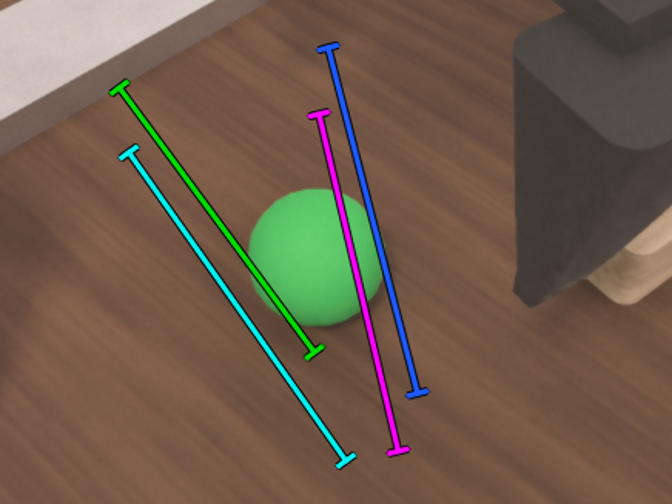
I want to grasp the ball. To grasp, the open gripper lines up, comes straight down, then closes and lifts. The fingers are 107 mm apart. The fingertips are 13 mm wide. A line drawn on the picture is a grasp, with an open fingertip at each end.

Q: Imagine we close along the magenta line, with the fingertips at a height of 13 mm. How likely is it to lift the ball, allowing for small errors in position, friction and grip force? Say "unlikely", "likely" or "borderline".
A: likely
